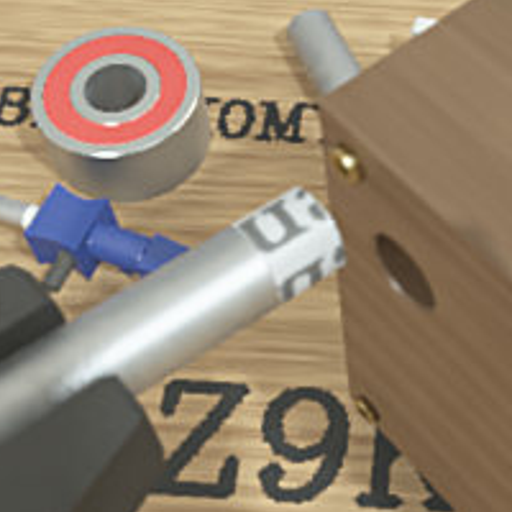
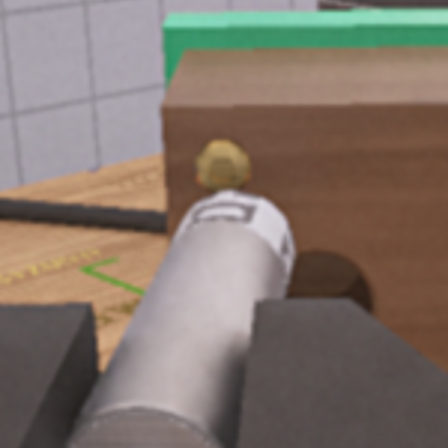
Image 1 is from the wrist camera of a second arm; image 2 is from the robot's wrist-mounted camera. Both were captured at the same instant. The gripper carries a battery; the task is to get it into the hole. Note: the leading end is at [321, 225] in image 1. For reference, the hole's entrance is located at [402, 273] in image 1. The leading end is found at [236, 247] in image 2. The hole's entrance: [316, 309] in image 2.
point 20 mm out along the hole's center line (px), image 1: [269, 374]
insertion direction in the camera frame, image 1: [0.74, -0.56, 0.37]
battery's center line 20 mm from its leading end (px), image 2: [204, 331]
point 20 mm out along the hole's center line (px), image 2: [319, 397]
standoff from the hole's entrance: 6 mm
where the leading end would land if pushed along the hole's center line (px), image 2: [239, 227]
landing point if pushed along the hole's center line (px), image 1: [360, 196]

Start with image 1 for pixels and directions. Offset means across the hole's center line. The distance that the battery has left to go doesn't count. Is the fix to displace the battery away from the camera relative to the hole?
Yes

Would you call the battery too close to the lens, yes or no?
Yes

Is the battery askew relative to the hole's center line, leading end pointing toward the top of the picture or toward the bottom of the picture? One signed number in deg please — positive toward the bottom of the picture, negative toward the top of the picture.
4.1

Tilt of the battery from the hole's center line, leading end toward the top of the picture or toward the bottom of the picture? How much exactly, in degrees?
down, 4.1°

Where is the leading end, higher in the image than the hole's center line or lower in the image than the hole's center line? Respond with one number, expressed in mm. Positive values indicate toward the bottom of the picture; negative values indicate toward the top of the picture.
-10

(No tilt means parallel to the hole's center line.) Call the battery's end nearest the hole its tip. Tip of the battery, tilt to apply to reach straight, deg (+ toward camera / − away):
-1.8°

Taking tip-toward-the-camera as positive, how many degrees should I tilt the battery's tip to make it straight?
-1.8 degrees

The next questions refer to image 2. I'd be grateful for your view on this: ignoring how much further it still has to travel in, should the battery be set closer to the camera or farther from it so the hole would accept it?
farther

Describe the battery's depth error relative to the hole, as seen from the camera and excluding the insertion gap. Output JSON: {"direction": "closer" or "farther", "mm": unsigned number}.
{"direction": "closer", "mm": 8}
